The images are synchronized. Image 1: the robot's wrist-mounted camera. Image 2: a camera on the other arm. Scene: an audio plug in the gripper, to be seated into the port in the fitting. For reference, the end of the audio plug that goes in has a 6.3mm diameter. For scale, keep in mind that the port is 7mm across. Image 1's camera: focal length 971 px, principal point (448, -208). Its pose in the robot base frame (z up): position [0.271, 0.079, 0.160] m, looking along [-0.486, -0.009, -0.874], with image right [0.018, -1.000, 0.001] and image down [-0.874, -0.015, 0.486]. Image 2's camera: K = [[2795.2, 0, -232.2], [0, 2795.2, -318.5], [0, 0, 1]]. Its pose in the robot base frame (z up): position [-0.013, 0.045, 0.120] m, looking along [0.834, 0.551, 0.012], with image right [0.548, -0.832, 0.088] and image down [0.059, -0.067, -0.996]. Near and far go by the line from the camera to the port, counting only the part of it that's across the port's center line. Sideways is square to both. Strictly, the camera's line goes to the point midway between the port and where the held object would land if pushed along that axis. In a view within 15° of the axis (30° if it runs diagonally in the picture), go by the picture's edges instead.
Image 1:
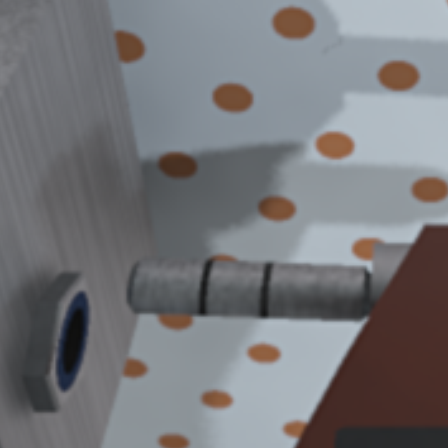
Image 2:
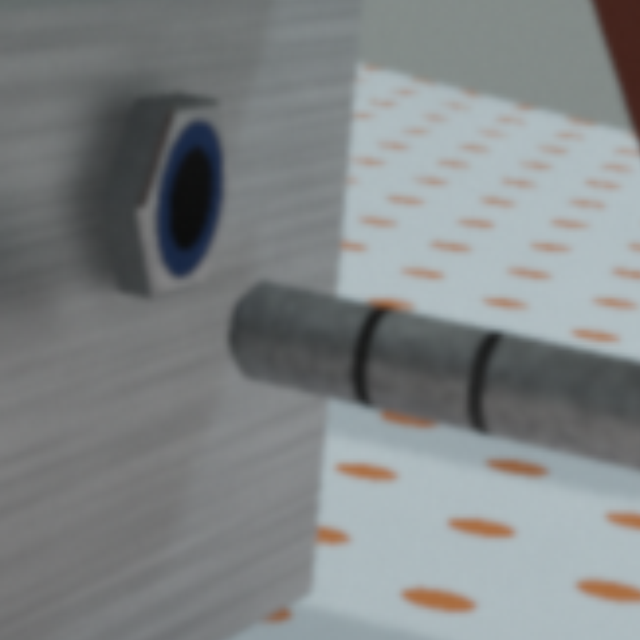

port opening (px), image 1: (73, 340)
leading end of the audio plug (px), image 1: (131, 284)
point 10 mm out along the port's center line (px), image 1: (157, 341)
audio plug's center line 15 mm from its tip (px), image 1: (251, 289)
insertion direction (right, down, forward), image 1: [-1.00, -0.01, -0.01]
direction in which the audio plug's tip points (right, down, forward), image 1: [-1.00, -0.06, -0.04]
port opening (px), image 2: (190, 198)
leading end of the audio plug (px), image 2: (244, 326)
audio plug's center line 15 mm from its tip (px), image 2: (464, 376)
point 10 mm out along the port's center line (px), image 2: (333, 224)
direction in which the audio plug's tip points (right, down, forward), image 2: [-0.80, -0.07, 0.59]
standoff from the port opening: 4.7 mm
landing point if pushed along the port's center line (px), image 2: (177, 313)
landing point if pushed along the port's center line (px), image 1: (94, 284)
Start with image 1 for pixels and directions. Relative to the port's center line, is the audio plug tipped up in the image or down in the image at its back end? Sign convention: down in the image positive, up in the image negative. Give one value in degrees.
1
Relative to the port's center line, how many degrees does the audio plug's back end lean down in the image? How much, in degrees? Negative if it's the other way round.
1
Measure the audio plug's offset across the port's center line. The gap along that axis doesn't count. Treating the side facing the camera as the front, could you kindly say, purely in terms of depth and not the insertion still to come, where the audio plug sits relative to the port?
Behind it
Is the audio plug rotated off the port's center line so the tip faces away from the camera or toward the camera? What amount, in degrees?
3 degrees toward
